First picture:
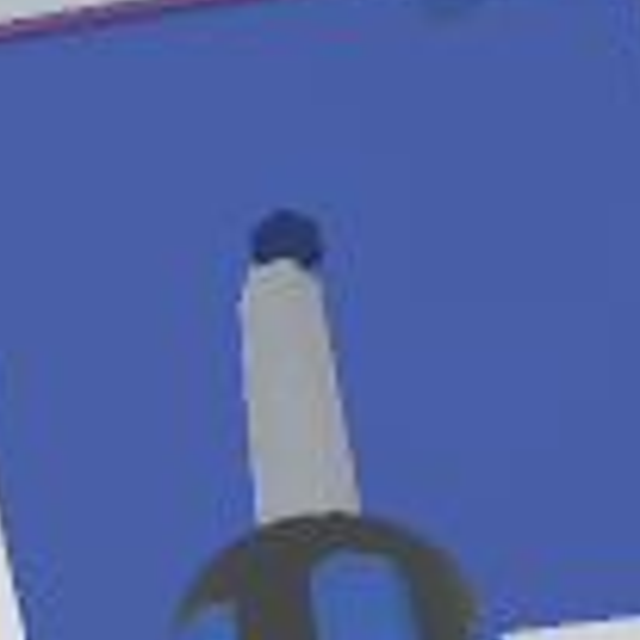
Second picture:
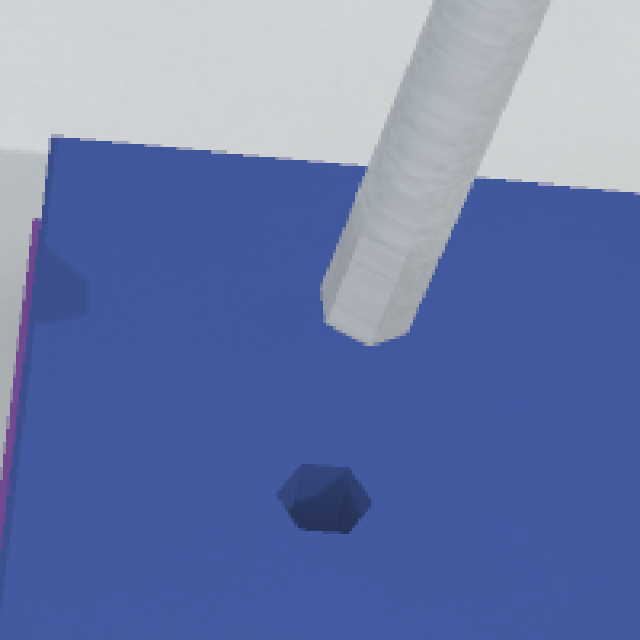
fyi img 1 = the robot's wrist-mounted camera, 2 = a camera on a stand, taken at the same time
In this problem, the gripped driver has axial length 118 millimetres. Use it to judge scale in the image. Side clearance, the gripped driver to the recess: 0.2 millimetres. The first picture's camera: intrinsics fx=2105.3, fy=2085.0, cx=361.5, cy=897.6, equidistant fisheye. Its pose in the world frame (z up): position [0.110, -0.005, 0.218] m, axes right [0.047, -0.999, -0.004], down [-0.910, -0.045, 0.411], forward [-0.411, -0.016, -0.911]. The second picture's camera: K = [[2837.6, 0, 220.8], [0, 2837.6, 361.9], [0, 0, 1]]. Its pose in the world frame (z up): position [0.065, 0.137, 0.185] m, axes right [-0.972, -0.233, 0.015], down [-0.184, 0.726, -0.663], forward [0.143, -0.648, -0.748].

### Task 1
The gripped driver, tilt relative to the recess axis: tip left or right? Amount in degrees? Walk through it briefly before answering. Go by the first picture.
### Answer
Tip at (278, 292)
50 mm back along its center line: (314, 559)
If it were straight, that would be at (255, 455)
The difference has a component of 57.3 px right
At about 15.61 px/mm, that's 57.3 / 15.61 = 3.7 mm
Its back end leans asin(3.7 / 50) = 4° that way, so its tip points left
Answer: left, 4 deg
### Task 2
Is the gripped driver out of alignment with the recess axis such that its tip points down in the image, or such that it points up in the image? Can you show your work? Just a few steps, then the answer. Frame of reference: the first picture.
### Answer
Tip at (278, 292)
50 mm back along its center line: (314, 559)
If it were straight, that would be at (255, 455)
The difference has a component of 107.4 px down in the image
At about 14.63 px/mm, that's 107.4 / 14.63 = 7.3 mm
Its back end leans asin(7.3 / 50) = 8° that way, so its tip points up in the image
Answer: up
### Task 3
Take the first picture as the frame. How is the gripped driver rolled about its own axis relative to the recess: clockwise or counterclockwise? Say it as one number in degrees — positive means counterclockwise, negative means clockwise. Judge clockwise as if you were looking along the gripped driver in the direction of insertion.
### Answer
-23
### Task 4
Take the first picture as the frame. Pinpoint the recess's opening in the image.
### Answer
(286, 245)
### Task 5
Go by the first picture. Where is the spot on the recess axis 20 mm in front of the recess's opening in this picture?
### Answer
(280, 288)
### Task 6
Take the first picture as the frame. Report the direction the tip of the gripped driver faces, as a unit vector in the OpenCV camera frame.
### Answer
[-0.08, -0.60, 0.79]
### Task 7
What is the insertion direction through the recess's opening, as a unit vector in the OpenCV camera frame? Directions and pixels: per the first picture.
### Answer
[-0.01, -0.48, 0.88]
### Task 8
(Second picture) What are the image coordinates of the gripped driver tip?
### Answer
(362, 314)
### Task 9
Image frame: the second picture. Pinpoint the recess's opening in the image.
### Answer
(324, 498)
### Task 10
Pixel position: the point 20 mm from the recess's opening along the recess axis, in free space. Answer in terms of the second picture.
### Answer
(358, 324)
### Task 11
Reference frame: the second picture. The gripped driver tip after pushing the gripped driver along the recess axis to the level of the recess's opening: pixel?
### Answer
(326, 499)
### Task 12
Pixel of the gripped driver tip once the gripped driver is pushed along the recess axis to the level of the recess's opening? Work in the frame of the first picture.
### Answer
(285, 247)
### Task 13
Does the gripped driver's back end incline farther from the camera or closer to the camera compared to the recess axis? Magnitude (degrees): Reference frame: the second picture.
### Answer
farther, 4 deg
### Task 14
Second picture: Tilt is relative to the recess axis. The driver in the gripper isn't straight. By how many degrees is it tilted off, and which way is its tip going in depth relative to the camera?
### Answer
4°, tip toward the camera
